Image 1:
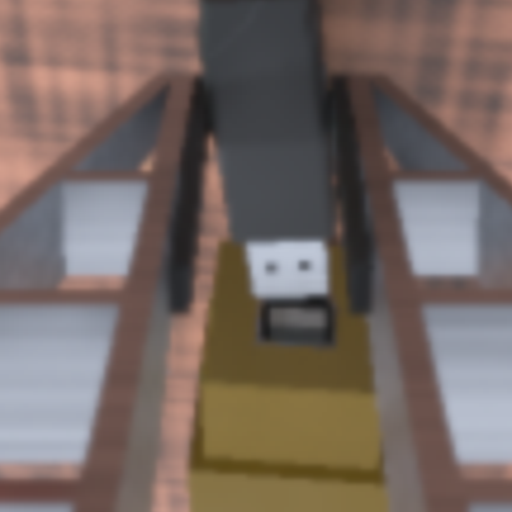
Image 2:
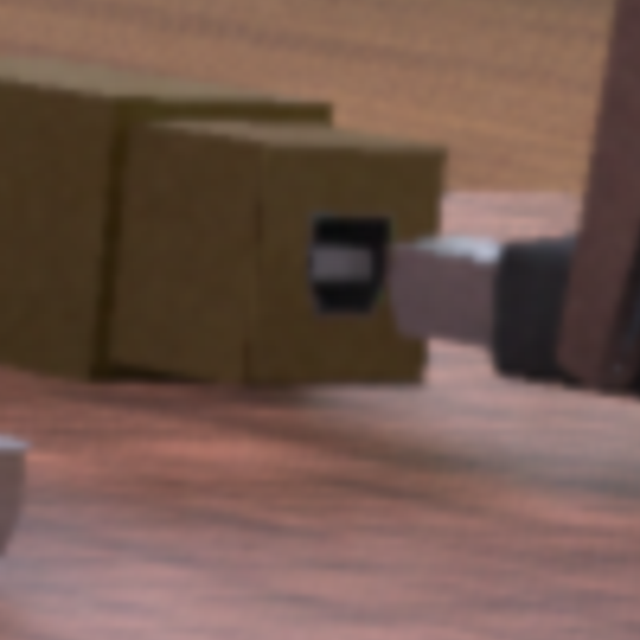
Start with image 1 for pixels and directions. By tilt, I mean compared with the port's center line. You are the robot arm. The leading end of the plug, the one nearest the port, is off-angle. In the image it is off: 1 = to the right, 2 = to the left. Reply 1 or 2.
1

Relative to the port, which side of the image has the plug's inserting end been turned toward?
Right
